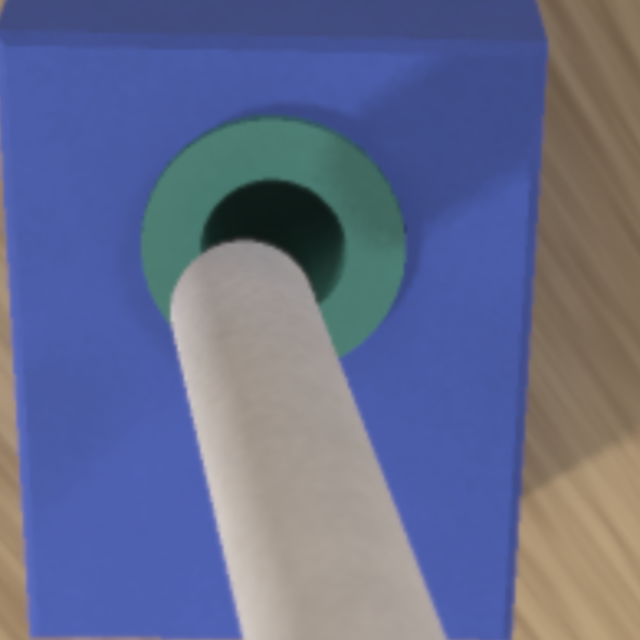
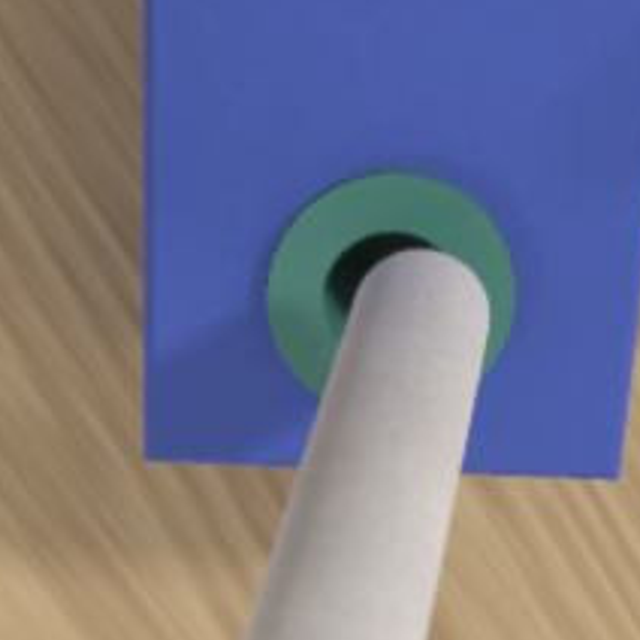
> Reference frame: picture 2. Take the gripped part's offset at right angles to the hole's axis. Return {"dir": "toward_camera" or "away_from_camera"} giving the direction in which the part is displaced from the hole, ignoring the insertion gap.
{"dir": "toward_camera"}
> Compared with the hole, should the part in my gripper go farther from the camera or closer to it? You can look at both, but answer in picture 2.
It should go farther from the camera.
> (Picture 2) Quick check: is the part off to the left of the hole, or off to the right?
It's off to the right.
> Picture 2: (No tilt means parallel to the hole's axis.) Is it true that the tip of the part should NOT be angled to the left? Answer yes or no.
no
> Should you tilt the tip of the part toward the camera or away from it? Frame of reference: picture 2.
away
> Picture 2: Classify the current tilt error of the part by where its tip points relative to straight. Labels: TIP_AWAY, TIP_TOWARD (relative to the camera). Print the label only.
TIP_TOWARD
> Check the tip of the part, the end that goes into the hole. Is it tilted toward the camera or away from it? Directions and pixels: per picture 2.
Toward the camera
